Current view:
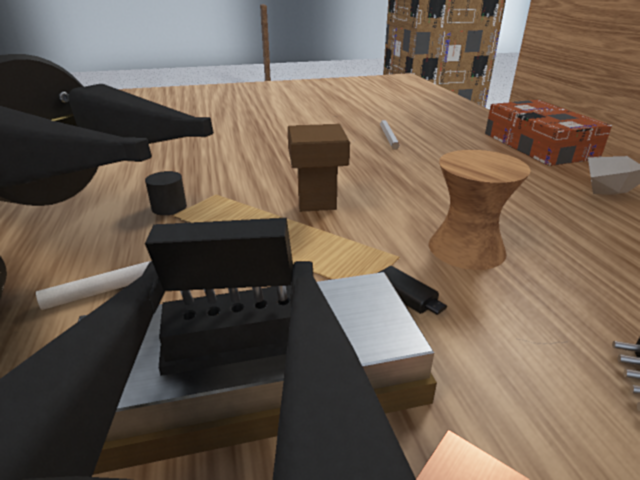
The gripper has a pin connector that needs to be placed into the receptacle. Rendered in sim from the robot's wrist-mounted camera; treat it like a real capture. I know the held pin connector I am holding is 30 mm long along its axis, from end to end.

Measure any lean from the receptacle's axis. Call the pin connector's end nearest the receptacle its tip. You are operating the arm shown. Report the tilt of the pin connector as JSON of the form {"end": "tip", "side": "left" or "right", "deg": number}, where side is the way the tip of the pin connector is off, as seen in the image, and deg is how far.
{"end": "tip", "side": "right", "deg": 5}

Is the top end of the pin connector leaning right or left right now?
Left

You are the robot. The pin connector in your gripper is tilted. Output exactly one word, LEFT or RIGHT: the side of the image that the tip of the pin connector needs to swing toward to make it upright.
LEFT

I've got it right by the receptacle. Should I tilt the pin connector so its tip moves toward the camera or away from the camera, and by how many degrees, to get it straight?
Tip toward the camera, 8°

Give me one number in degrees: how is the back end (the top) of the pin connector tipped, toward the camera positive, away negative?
+8°

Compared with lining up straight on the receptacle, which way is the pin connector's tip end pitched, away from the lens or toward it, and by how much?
Away from the lens, 8°

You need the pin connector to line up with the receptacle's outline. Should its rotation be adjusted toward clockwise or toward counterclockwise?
It should be adjusted toward counterclockwise.

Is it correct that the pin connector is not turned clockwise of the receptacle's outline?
No

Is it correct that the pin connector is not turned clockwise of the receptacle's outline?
No
